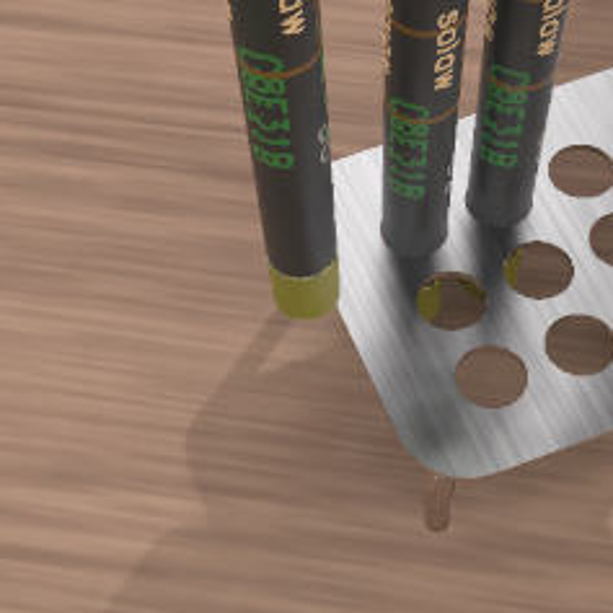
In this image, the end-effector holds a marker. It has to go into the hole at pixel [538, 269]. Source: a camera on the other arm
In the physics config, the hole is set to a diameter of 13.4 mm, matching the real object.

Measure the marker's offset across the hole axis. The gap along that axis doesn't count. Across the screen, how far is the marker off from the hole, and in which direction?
43.0 mm to the left
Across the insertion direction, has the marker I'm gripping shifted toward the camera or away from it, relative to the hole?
It has shifted toward the camera.
